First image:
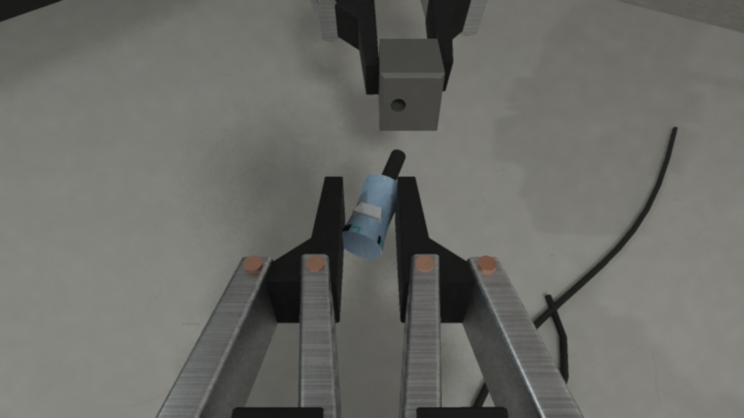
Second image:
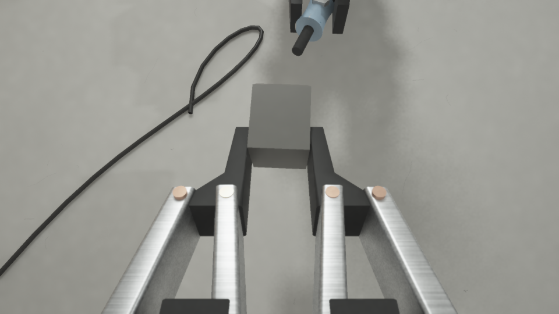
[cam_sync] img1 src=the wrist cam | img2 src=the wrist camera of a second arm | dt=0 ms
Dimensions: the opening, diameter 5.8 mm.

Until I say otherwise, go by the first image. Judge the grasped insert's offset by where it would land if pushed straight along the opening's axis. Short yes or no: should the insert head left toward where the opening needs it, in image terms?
No

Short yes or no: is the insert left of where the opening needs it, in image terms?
Yes

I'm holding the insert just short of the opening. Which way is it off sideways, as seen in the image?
Left.

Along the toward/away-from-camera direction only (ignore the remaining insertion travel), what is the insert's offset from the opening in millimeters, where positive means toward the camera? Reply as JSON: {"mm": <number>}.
{"mm": -2.6}

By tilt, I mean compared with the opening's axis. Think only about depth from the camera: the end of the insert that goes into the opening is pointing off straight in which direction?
Toward the camera

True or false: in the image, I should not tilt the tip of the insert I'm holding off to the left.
False

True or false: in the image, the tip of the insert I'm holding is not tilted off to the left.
True

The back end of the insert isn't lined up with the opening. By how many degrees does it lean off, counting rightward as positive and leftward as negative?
-21°
